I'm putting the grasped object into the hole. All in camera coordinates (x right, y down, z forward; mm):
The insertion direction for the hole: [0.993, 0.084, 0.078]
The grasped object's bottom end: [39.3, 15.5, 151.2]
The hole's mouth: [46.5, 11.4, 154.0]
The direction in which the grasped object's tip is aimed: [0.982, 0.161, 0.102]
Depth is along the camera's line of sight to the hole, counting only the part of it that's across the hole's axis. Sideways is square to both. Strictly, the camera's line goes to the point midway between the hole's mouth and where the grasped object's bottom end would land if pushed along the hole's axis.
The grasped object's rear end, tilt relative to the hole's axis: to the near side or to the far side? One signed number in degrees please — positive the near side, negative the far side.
2

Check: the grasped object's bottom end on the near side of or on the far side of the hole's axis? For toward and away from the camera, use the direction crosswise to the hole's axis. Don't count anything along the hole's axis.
near side

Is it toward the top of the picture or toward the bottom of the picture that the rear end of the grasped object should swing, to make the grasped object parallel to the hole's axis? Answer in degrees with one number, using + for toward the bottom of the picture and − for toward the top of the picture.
4

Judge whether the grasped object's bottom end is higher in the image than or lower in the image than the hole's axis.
lower
